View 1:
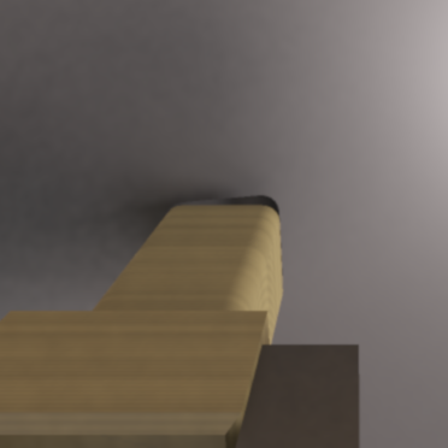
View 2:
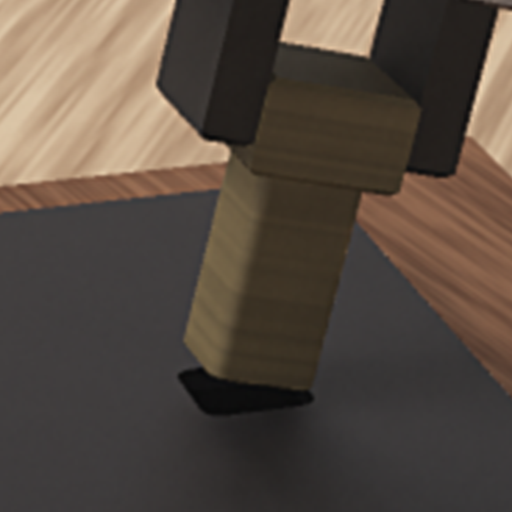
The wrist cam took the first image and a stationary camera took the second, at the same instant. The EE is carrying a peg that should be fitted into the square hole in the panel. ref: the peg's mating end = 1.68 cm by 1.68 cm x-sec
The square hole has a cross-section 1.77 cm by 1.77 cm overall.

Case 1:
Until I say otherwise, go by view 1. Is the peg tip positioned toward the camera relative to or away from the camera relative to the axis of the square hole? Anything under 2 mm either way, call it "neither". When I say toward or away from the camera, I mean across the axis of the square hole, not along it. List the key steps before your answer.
View 1: tip at (226, 255), square hole at (225, 251)
View 2: tip at (247, 365), square hole at (245, 387)
Let g be the gap along the axis, d the offset away from view 1's camera, and s the offset to the right in view 1
s ≈ 0.1 mm
In view 1 it looks 0.7 mm out along the axis: 0.41 g + 0.91 d = 0.7
In view 2 it looks 3.2 mm out along the axis: 0.91 g + 0.39 d - 0.14 s = 3.2
Solving: g = 4.0 mm, d = -1.0 mm
Answer: neither
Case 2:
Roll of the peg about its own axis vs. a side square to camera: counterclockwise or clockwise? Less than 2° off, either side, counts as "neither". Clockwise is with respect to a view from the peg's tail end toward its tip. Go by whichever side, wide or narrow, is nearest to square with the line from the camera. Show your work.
Across its tip, its midline runs from (170, 255) to (281, 255)
Square to the camera, that would run from (174, 233) to (277, 277)
So it's rolled about 26° counterclockwise
Answer: Counterclockwise
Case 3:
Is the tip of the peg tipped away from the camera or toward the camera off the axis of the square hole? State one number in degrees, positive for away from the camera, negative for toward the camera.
-2
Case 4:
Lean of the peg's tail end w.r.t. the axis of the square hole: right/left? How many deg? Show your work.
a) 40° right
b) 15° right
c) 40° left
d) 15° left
Tip at (226, 255)
30 mm back along its center line: (164, 391)
If it were straight, that would be at (240, 375)
The difference has a component of 79.1 px left
At about 10.13 px/mm, that's 79.1 / 10.13 = 7.8 mm
Its tail end leans asin(7.8 / 30) = 15° that way, so its tip points right
Answer: d
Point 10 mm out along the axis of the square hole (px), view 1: (228, 280)
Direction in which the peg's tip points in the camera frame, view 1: [0.00, -0.31, 0.95]
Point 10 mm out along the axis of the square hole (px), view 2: (245, 326)
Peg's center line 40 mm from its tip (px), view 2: (311, 113)
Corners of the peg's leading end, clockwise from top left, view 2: (178, 339), (281, 352), (316, 393), (211, 379)
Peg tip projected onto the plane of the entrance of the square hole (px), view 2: (247, 390)
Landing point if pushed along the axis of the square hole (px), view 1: (225, 245)
